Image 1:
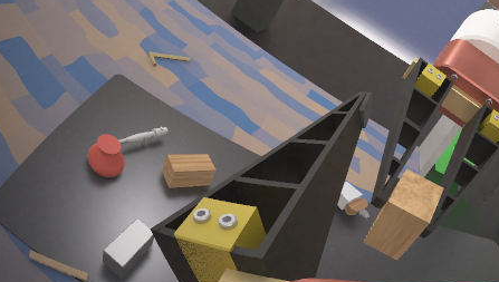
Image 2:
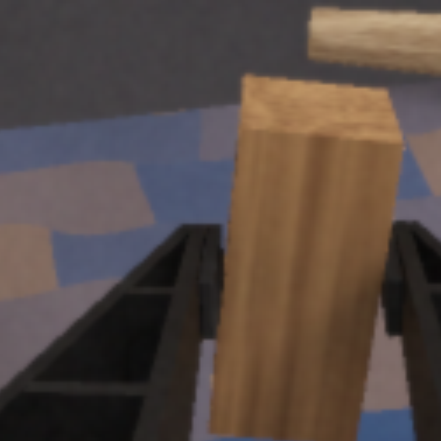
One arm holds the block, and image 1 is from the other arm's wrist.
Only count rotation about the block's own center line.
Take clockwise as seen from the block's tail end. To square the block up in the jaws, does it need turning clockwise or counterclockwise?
Counterclockwise
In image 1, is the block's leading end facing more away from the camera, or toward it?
Toward
